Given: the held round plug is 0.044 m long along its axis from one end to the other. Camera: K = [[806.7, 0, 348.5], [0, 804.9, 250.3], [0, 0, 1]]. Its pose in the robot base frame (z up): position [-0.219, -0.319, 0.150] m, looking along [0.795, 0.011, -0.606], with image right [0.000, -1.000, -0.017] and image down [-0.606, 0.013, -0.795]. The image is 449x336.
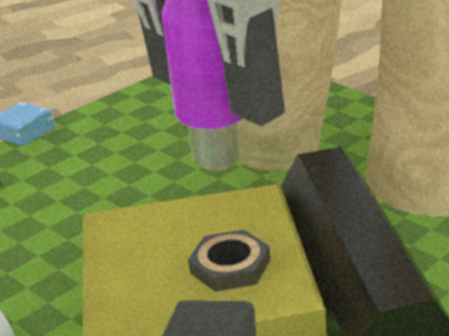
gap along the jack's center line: 28 mm

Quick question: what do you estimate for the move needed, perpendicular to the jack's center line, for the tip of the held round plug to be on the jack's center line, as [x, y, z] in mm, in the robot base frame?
[0.1, 0.0, 0.0]

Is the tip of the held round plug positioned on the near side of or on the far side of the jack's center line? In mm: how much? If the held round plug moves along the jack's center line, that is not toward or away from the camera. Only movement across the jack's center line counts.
0 mm
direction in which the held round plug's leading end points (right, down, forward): [-0.02, 0.77, 0.64]
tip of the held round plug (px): (216, 161)
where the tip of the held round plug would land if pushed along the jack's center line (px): (228, 252)
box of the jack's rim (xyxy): [206, 239, 251, 266]

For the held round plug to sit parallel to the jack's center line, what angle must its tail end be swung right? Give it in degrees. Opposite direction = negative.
-2
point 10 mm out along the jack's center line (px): (224, 221)
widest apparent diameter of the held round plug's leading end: 33 px
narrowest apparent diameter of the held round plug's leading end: 18 px

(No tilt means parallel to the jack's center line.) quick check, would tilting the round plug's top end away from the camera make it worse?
no
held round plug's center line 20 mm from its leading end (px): (209, 86)
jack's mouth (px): (228, 252)

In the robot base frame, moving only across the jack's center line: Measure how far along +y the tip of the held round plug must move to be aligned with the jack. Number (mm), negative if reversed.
0
